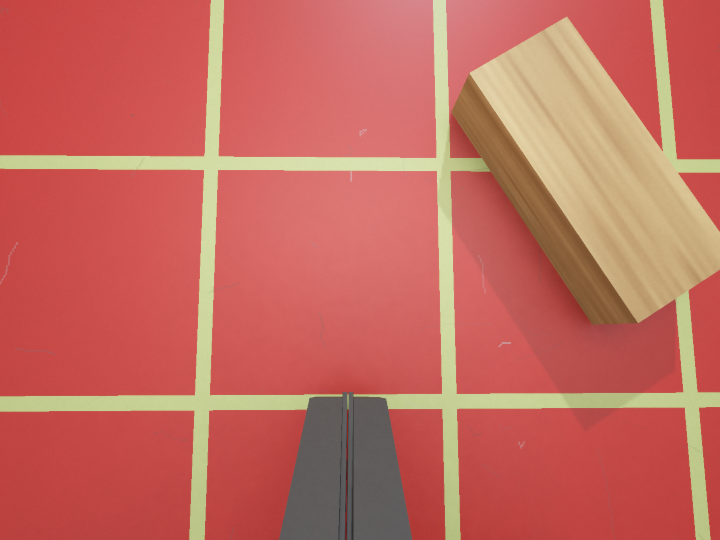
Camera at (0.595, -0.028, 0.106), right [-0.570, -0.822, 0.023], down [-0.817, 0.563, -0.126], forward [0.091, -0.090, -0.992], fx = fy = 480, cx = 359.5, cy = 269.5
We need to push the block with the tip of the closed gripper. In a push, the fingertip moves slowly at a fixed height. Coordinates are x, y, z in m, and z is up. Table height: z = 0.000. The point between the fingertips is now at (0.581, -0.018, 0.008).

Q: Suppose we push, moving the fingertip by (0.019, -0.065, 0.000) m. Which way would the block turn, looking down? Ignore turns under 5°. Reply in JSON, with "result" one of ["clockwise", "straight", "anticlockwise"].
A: {"result": "clockwise"}

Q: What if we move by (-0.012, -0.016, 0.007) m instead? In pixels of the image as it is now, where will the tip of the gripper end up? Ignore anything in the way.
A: (456, 424)

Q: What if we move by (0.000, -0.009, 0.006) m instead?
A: (386, 391)
